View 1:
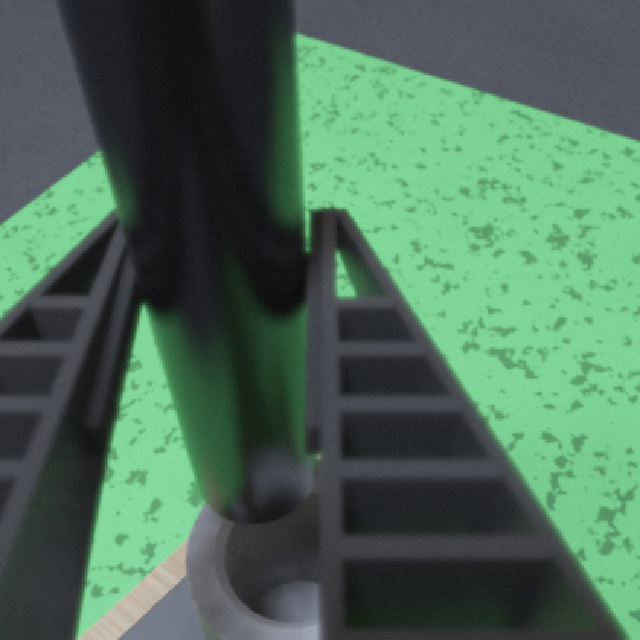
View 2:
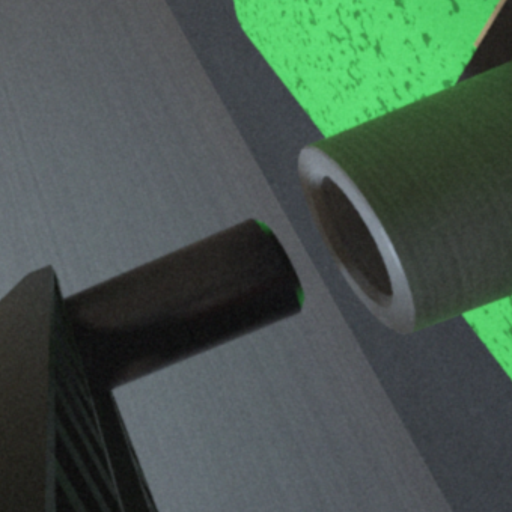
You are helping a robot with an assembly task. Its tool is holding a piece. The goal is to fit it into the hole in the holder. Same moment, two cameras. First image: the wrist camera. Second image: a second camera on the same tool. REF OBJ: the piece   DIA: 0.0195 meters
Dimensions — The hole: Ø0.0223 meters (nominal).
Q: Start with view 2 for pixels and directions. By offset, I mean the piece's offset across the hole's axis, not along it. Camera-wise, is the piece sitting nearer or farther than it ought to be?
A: farther
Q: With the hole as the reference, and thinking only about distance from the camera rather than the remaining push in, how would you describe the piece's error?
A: Further from the camera than the target
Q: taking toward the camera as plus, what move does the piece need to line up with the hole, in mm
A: +9.7 mm
